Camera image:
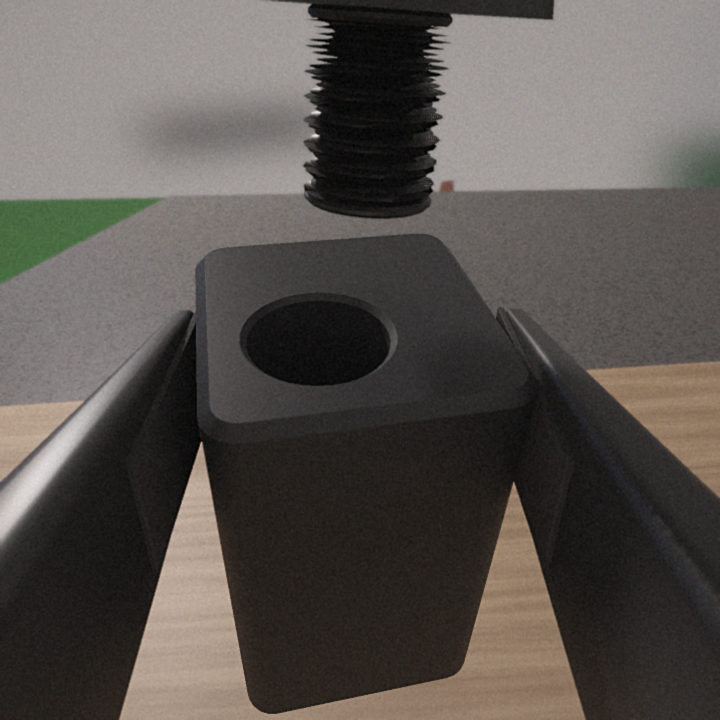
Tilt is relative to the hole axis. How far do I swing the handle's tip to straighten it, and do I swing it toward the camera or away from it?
9°, away from the camera

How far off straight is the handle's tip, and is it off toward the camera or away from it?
9°, toward the camera

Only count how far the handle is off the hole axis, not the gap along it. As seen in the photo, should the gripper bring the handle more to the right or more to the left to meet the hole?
It should bring it more to the left.

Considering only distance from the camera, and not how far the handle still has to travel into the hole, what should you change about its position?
Move it closer to the camera

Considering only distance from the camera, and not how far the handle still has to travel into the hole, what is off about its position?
It is too far from the camera

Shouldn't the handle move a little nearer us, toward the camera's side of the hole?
Yes

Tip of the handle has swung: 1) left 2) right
1

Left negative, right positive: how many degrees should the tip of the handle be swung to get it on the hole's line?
2°

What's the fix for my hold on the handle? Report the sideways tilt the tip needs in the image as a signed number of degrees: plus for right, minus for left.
2°
